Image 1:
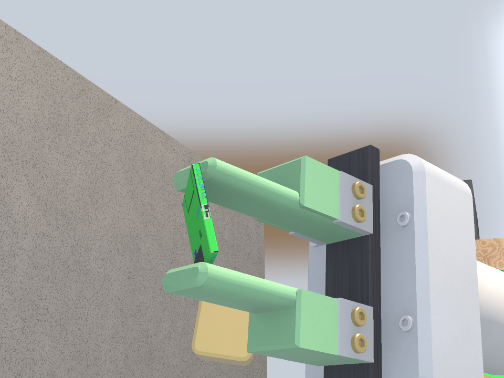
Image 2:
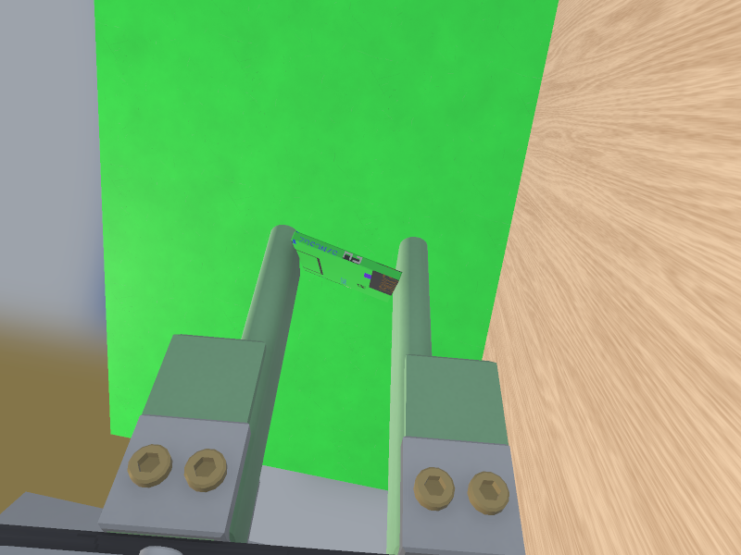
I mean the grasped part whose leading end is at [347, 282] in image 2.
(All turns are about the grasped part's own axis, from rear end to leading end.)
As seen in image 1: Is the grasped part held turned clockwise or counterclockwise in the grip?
Counterclockwise
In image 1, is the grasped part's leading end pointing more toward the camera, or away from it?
Toward
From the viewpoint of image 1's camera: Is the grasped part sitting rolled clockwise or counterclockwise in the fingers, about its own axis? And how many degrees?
Counterclockwise, 16 degrees
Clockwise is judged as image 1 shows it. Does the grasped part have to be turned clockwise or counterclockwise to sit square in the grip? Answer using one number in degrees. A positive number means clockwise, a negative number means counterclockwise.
16
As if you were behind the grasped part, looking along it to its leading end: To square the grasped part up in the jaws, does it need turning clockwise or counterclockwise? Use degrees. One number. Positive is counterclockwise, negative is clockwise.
16
